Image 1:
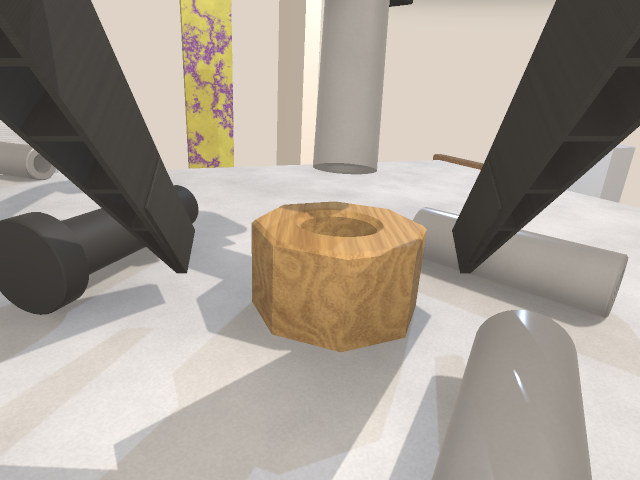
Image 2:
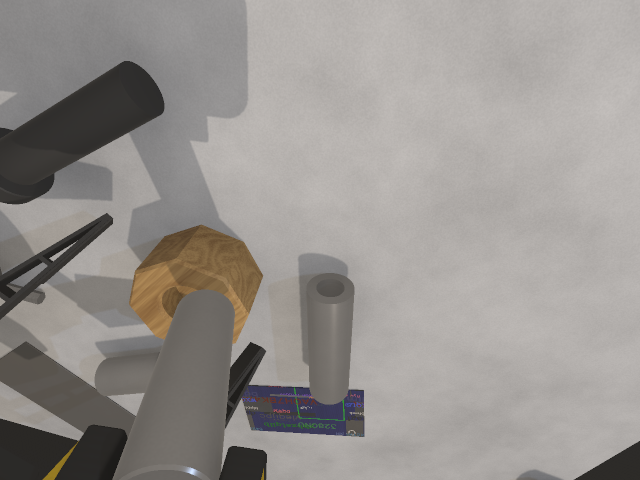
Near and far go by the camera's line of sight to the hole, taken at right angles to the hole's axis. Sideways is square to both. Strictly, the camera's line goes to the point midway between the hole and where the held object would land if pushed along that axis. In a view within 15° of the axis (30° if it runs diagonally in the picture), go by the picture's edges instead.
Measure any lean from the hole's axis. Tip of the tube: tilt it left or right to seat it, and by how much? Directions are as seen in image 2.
Right by 7°
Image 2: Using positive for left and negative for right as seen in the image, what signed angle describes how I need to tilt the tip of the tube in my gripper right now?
-7°
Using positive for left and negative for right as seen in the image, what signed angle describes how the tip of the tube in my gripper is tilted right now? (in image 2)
7°
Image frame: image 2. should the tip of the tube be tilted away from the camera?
no
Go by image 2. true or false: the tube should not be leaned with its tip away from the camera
true
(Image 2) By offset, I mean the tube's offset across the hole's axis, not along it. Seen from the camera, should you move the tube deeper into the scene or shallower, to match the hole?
Deeper
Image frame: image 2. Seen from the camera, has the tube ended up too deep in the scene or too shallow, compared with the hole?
Too shallow
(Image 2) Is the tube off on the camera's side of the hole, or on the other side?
the camera's side
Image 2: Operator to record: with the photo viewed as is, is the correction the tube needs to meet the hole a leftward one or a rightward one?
Leftward
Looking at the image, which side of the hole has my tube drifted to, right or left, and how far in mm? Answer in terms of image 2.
Right, 8.3 mm
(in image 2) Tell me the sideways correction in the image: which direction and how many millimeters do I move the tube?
Left, 8.3 mm
